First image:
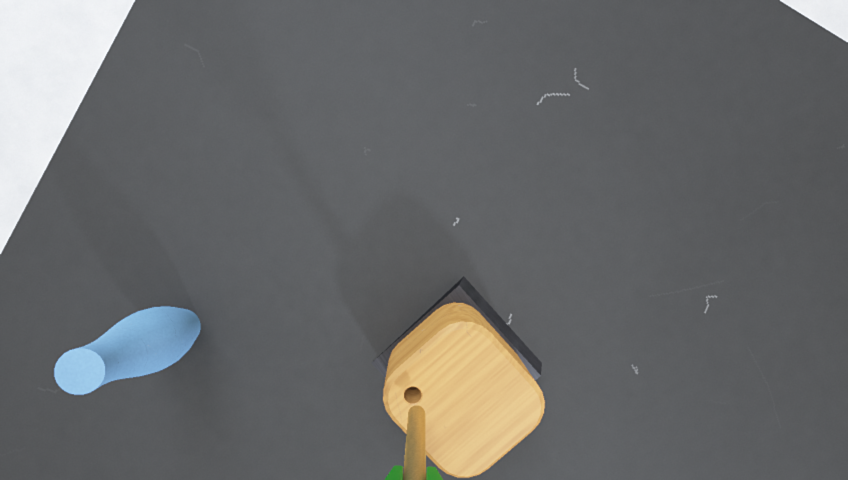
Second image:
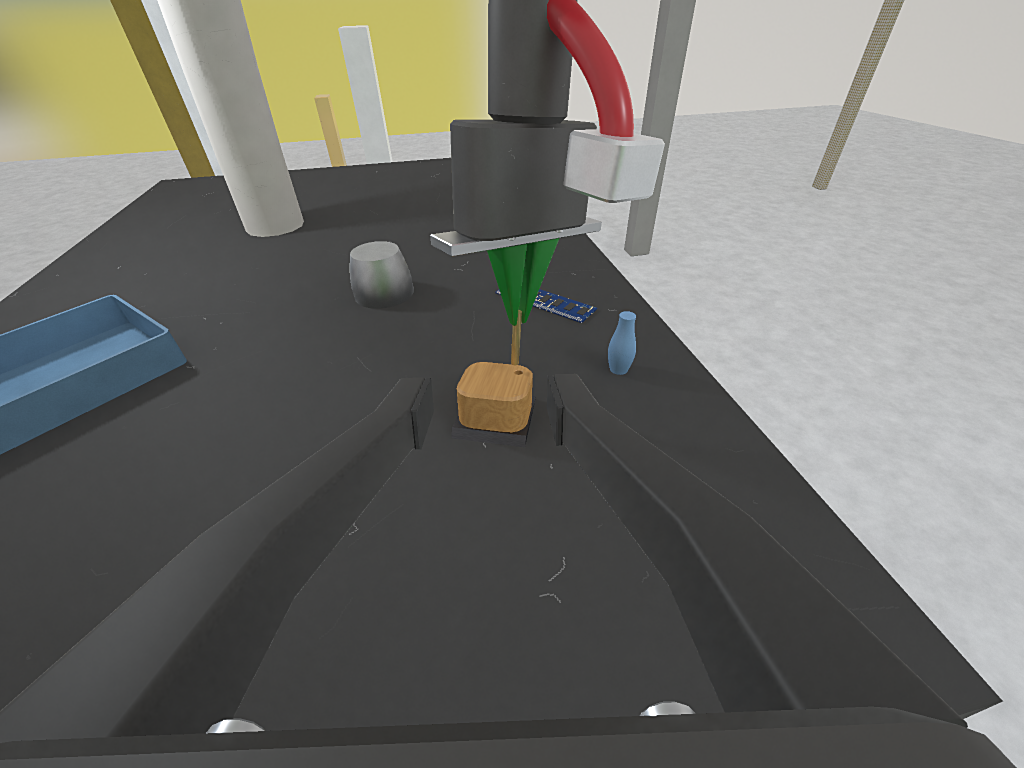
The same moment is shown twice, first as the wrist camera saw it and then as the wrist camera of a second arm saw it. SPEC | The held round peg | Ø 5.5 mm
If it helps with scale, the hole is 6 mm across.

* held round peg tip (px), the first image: (416, 413)
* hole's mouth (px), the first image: (412, 395)
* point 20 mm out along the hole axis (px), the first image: (411, 430)
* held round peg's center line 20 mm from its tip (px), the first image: (415, 451)
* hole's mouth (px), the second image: (518, 372)
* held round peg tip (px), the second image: (514, 363)
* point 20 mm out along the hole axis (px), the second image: (518, 346)
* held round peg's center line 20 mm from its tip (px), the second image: (516, 337)
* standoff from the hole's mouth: 6.4 mm
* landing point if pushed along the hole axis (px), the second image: (514, 371)
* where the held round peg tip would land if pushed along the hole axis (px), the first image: (416, 403)

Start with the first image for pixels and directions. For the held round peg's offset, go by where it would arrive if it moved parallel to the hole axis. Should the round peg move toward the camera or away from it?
toward

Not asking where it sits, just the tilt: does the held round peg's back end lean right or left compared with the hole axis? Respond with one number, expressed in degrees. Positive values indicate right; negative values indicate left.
-1

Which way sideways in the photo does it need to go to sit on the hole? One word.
left

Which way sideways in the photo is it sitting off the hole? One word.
right

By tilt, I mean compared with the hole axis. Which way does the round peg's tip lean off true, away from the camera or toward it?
Away

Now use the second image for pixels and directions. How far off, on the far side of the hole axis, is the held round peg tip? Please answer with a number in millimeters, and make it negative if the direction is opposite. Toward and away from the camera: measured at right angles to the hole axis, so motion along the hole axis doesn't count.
1.3

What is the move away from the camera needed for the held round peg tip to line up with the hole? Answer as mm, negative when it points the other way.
-1.3
